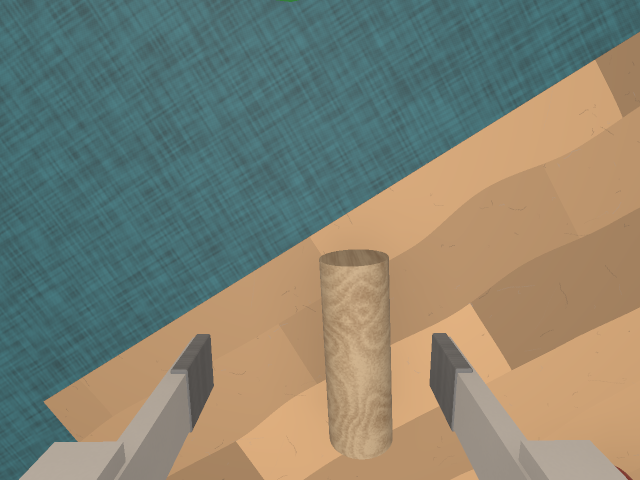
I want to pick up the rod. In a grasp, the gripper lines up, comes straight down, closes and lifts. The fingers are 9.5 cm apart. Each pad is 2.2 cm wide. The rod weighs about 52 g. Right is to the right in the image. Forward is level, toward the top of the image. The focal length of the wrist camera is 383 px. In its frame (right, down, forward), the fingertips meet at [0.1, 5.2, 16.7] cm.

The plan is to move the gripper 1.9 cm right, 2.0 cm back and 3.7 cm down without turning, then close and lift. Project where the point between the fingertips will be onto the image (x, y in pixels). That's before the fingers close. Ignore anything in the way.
[357, 358]

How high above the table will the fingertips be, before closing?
0.6 cm

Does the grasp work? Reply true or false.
true
